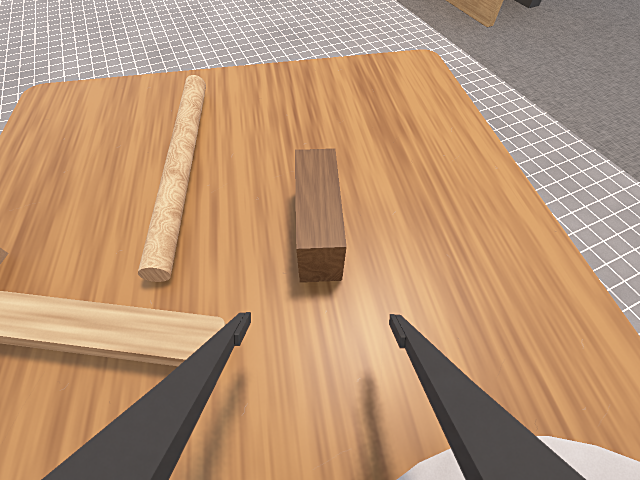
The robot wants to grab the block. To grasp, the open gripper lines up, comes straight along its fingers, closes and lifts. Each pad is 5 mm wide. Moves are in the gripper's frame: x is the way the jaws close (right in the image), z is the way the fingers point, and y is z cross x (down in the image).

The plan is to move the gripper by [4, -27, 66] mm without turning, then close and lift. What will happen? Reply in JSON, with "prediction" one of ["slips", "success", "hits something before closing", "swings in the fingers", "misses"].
{"prediction": "success"}

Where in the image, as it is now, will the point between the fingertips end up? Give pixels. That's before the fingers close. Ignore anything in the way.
[327, 233]

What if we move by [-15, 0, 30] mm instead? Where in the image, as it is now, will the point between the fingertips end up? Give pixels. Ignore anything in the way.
[291, 294]

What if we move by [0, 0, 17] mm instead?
[320, 303]
